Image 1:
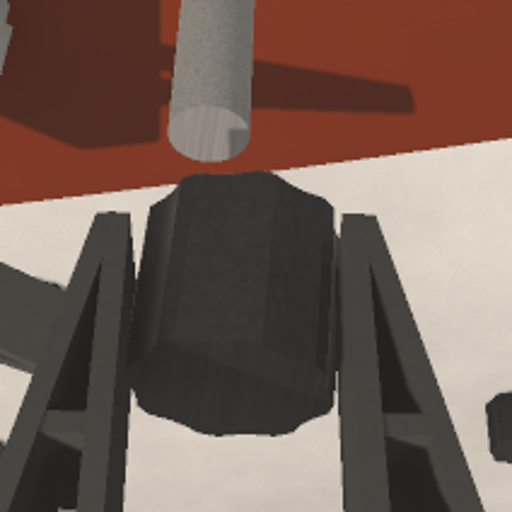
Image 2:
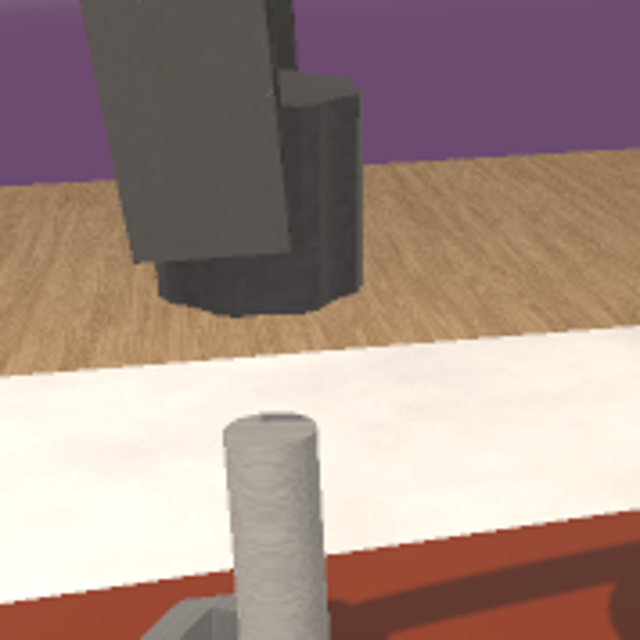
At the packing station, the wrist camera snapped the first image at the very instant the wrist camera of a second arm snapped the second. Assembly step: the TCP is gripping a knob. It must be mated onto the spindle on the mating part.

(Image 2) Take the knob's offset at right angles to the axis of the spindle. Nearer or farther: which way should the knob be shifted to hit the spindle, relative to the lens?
Nearer
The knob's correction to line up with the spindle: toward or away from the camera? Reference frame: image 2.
Toward
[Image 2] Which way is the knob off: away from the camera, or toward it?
away
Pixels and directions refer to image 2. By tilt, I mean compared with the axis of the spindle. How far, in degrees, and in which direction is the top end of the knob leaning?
2° to the right
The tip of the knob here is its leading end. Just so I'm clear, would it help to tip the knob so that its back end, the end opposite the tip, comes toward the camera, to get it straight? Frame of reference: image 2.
No
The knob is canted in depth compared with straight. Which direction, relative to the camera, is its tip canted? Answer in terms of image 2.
Away from the camera
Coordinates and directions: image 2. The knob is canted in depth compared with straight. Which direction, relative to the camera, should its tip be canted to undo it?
Toward the camera
